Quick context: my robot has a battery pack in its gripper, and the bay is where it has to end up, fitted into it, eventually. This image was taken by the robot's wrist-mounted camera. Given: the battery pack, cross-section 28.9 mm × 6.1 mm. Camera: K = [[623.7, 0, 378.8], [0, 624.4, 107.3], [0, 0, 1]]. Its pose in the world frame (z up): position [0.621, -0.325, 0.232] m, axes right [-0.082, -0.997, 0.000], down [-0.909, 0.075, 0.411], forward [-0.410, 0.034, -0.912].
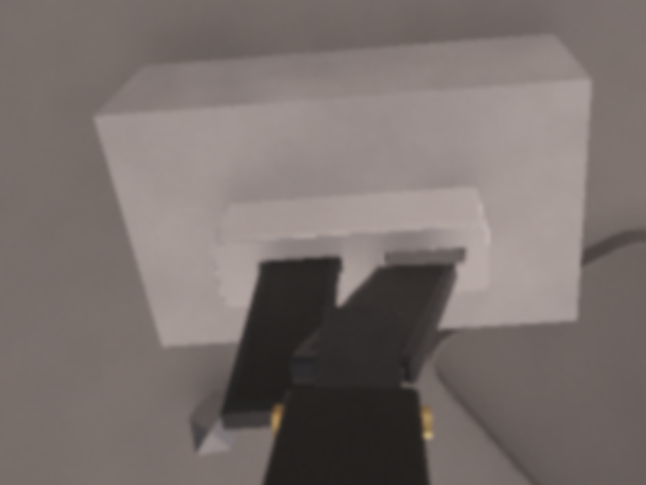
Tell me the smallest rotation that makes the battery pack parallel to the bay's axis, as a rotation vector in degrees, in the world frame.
[11, -26, 0]
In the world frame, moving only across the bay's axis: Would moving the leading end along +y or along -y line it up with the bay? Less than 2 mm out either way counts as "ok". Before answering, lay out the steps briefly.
Move right ≈ 3.5 mm, along [0.02, -1.00, 0.00]
Move farther from the camera ≈ -2.3 mm, along [-1.00, -0.02, 0.00]
y: 3.5 × -1.0 + -2.3 × -0.02 = -3.5 mm
Final answer: -y
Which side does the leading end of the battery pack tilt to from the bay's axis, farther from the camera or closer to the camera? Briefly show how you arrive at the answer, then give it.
Leading end at [416, 272]
30 mm back along its center line: [401, 295]
If it were straight, that would be at [422, 334]
The difference has a component of 32.3 px closer to the camera
At about 2.48 px/mm, that's 32.3 / 2.48 = 13.0 mm
Its tail end leans asin(13.0 / 30) = 26° that way, so its leading end points farther from the camera
Final answer: farther
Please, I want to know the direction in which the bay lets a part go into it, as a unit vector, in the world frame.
[0.00, 0.00, -1.00]
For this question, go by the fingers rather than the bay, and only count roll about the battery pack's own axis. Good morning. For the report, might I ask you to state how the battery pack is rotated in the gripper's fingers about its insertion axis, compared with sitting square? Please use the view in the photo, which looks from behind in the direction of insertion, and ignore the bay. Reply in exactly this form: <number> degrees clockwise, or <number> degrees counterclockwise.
11 degrees counterclockwise
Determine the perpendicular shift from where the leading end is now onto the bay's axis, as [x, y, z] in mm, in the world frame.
[2.4, -3.5, 0.0]
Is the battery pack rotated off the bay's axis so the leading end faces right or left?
right
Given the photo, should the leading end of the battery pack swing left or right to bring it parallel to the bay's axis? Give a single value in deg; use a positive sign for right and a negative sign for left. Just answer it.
-10
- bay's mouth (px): [425, 258]
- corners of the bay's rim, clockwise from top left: [383, 253], [466, 248], [466, 263], [385, 269]
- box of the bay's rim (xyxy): [383, 248, 466, 269]
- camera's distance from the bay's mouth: 23.3 cm
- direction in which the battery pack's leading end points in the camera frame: [0.22, 0.01, 0.98]
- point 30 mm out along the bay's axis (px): [431, 318]
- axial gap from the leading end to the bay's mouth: 4.1 mm
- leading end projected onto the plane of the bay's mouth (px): [416, 264]
